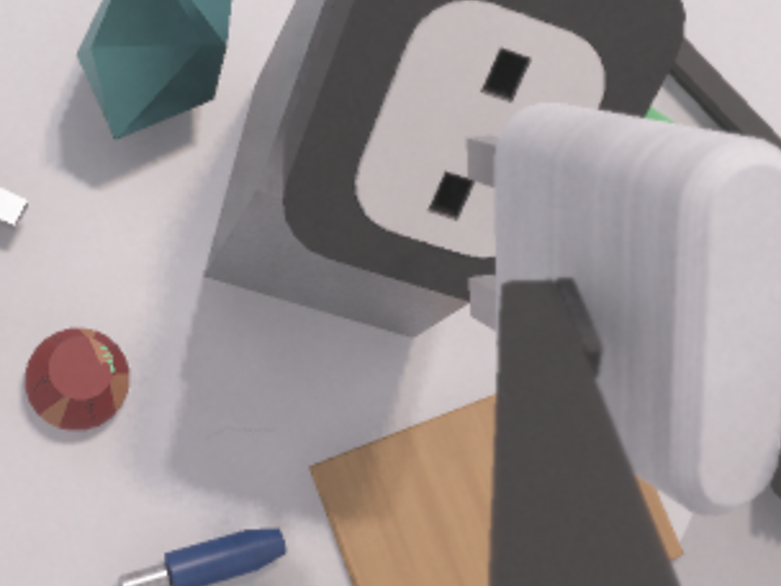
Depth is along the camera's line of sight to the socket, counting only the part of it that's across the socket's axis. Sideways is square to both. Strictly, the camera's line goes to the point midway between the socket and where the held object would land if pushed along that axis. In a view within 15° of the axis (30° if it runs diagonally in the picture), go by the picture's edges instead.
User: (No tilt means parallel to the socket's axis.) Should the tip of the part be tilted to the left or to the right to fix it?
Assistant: The tip should be tilted to the right.
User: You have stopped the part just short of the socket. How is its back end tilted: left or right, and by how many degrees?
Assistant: Right, 22°
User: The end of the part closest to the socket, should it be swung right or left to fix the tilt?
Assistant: It should be swung right.
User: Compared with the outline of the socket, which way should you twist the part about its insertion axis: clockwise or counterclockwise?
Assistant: Twist it clockwise.
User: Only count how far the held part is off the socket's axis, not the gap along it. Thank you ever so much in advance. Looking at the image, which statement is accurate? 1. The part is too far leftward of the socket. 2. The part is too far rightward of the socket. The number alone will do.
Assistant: 1
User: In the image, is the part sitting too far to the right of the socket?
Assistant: No
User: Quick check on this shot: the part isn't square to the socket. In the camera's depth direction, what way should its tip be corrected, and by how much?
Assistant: Toward the camera, 6°
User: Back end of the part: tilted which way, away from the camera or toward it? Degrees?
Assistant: Toward the camera, 6°
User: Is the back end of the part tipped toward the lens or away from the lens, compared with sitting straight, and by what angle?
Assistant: Toward the lens, 6°
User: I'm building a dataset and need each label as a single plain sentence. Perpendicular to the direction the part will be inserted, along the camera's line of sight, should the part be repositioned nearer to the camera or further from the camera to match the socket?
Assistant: It should be repositioned nearer to the camera.
